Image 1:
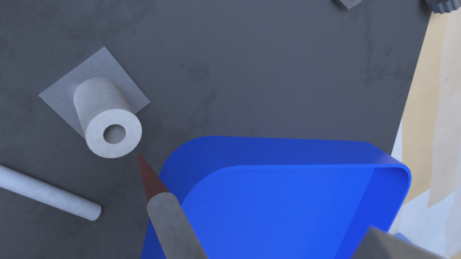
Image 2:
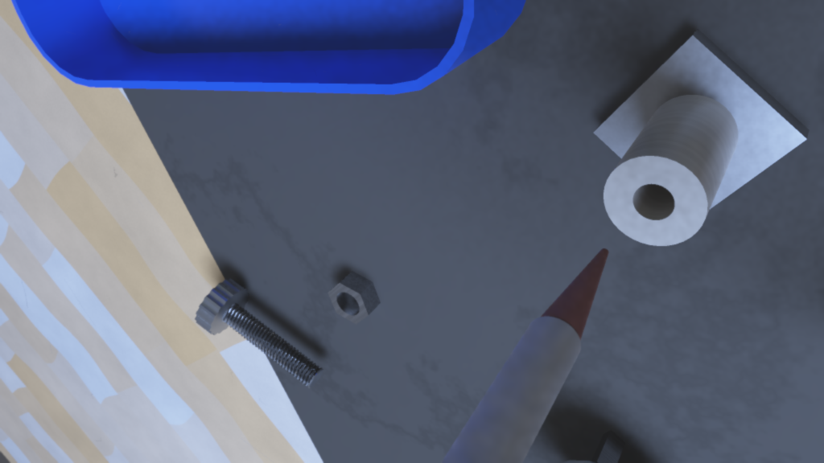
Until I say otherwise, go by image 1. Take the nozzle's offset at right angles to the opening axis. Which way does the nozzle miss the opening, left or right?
right
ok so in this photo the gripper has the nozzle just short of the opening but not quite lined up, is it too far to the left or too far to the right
too far to the right
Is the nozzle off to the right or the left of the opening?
It's off to the right.
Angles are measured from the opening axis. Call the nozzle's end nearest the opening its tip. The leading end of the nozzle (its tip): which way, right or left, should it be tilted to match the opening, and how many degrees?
Left, 2°
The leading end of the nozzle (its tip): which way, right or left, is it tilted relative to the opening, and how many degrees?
Right, 2°
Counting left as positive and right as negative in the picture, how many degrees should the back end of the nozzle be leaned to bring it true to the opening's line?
-2°
